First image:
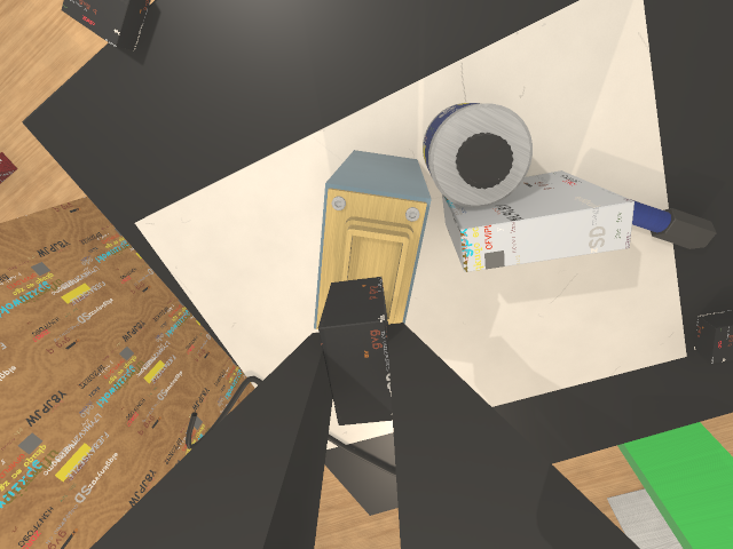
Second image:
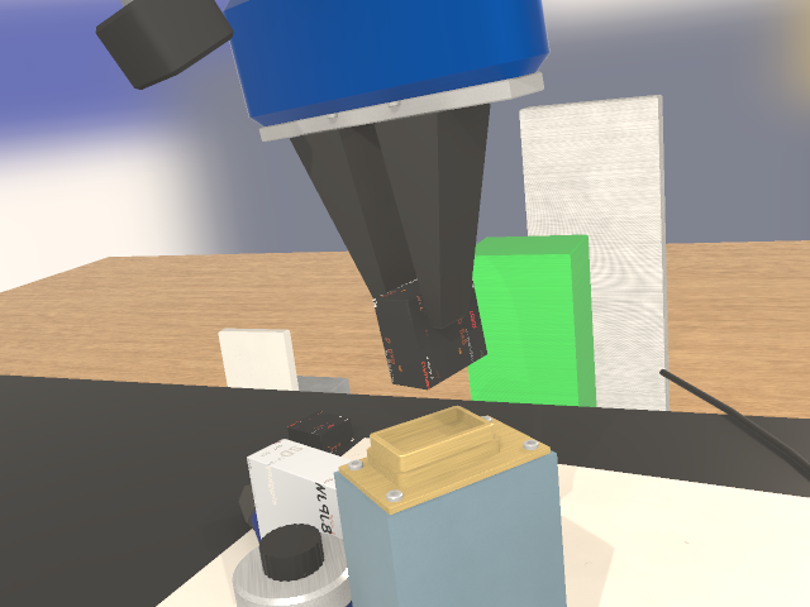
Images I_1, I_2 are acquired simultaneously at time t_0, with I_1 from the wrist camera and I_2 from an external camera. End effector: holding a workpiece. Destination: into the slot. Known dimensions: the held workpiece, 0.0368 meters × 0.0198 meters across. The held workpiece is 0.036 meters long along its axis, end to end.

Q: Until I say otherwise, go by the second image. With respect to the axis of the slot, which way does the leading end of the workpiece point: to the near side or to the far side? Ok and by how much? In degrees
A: 0 degrees
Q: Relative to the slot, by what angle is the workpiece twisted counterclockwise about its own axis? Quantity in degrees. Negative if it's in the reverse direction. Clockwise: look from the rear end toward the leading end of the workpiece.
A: 16
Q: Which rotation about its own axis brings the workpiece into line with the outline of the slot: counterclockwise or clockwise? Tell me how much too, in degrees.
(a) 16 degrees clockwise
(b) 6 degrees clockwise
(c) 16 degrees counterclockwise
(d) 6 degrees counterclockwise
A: a
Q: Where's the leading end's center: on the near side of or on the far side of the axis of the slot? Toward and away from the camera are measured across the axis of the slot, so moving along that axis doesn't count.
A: far side
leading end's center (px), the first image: [363, 321]
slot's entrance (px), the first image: [371, 279]
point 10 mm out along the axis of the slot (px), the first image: [370, 289]
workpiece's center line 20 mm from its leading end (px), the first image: [361, 348]
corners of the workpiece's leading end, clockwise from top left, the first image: [331, 282], [381, 276], [392, 357], [346, 362]
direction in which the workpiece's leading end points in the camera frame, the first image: [0.02, -0.35, 0.94]
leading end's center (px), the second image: [440, 369]
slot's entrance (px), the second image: [430, 428]
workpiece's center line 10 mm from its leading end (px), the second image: [435, 346]
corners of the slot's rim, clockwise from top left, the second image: [376, 434], [456, 407], [485, 423], [402, 452]
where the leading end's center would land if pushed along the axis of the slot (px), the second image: [446, 424]
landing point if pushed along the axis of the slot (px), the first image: [367, 292]
